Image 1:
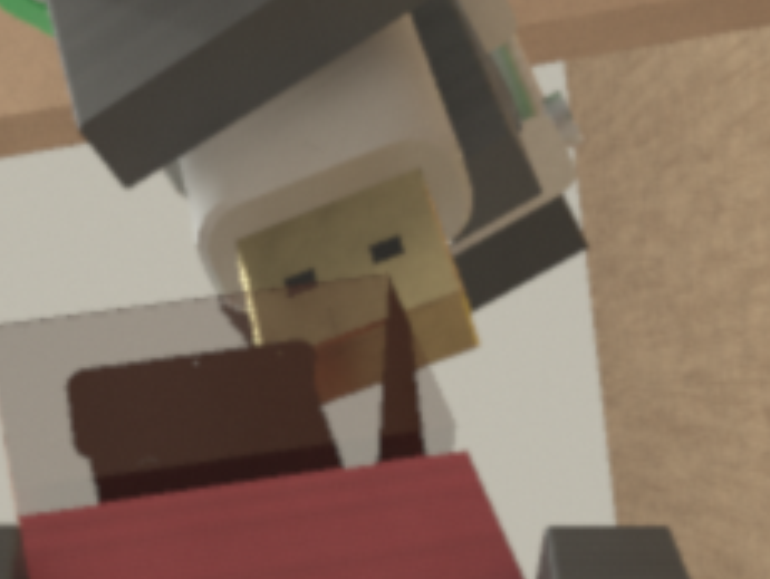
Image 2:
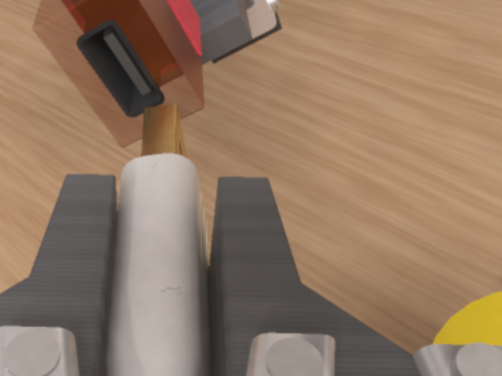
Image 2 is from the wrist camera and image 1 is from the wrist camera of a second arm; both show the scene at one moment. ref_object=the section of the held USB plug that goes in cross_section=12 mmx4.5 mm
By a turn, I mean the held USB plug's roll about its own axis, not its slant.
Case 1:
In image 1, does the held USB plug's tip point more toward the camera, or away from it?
Toward

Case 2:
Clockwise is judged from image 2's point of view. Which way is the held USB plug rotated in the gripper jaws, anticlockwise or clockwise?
Anticlockwise

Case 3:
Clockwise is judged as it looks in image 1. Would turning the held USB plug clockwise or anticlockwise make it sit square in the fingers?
Anticlockwise

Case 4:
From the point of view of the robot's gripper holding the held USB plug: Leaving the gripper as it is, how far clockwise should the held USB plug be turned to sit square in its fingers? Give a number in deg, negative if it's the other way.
10.8
